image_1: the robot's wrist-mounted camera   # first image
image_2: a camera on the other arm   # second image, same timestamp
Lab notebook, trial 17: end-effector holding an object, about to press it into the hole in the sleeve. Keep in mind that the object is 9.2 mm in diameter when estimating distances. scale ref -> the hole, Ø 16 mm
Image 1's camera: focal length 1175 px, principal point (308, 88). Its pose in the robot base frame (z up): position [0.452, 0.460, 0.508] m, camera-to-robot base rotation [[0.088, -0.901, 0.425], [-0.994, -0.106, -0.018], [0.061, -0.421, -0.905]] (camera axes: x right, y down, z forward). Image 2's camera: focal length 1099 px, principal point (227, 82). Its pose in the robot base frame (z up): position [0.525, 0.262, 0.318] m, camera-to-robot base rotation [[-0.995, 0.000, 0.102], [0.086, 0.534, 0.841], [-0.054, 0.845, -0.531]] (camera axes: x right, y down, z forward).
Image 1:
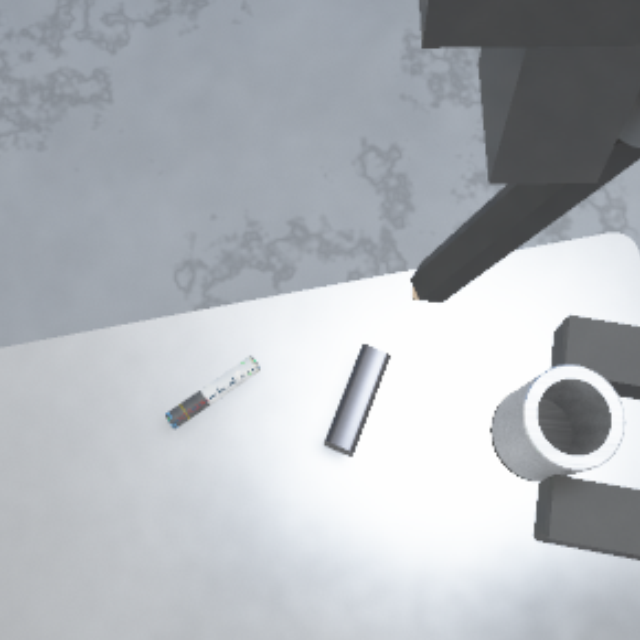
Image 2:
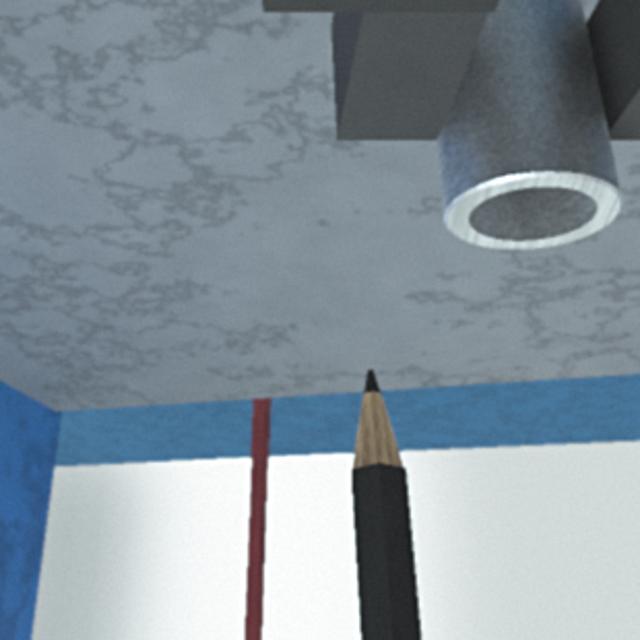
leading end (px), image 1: (413, 297)
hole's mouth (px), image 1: (574, 416)
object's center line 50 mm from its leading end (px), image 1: (481, 241)
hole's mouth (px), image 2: (532, 215)
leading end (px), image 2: (370, 370)
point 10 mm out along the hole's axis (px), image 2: (543, 289)
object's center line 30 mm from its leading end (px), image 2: (386, 579)
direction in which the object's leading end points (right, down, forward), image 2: [0.01, -0.79, 0.62]
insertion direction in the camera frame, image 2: [0.01, -0.84, 0.54]
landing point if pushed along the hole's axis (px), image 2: (367, 320)
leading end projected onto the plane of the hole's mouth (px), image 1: (408, 305)
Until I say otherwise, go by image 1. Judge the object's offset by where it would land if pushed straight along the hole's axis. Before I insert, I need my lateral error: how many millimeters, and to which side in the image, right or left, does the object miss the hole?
34.9 mm, left
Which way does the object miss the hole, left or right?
left
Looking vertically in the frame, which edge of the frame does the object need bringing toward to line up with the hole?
The bottom edge
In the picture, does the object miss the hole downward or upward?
It misses upward in the picture.
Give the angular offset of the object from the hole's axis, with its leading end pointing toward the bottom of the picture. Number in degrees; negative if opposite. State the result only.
-0.9
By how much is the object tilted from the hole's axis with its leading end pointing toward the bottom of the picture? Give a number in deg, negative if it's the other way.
-0.9
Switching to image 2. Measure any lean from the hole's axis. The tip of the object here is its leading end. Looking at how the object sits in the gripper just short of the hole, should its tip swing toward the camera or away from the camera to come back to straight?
Its tip should swing 5.7° toward the camera.
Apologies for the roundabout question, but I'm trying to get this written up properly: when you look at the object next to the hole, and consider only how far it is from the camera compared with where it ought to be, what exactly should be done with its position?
Move it closer to the camera
